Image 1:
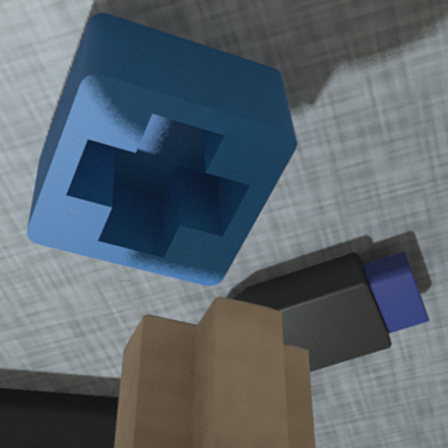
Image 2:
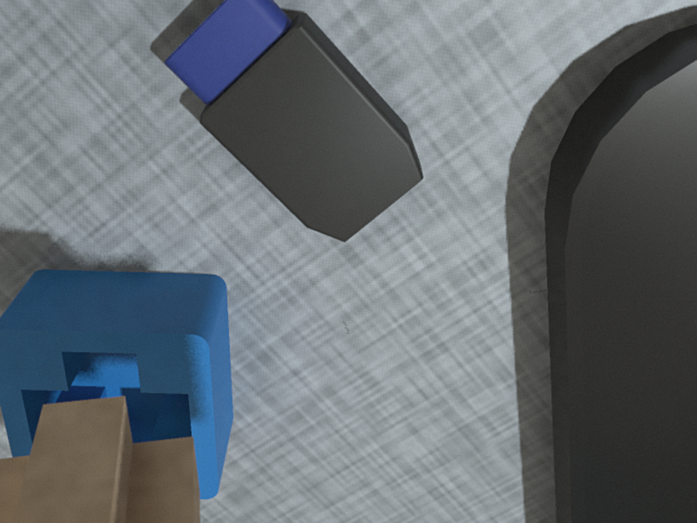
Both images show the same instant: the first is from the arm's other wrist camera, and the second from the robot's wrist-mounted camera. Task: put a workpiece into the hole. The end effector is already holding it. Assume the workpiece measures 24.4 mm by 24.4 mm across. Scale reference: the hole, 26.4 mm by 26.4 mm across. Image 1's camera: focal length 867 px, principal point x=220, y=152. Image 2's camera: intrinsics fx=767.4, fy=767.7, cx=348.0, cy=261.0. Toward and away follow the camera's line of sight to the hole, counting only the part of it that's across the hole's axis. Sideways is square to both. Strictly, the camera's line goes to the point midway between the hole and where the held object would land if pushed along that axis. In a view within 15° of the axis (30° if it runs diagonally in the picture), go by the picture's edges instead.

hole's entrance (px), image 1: x=158, y=190
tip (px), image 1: x=216, y=343
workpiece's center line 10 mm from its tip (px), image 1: x=215, y=408
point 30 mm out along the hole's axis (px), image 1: x=159, y=337
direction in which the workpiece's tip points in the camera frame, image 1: [0.01, -0.72, 0.69]
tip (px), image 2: x=100, y=470
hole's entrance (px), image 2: x=108, y=420
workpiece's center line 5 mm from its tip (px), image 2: x=96, y=498
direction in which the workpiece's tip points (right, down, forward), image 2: [-0.18, -0.47, 0.87]
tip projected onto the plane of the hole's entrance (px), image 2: x=142, y=366
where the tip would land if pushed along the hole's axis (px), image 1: x=207, y=236

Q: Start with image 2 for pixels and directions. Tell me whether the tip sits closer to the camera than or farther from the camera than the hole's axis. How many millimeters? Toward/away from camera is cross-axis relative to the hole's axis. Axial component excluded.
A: 12.6 mm closer

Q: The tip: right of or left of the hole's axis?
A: right

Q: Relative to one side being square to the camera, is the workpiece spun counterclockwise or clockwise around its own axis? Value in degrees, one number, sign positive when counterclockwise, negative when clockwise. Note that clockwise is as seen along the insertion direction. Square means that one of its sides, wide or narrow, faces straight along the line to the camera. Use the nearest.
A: 14

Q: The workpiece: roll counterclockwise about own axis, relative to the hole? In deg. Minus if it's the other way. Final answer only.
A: 1

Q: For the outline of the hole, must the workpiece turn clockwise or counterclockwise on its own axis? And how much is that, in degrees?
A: 1 deg clockwise

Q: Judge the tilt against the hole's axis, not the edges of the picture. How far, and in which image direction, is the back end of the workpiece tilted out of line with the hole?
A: 10° to the right

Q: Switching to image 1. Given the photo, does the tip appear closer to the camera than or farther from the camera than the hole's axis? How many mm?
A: 10.2 mm farther

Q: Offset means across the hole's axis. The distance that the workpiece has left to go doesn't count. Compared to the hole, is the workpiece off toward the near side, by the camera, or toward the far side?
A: Toward the far side, 10.2 mm.
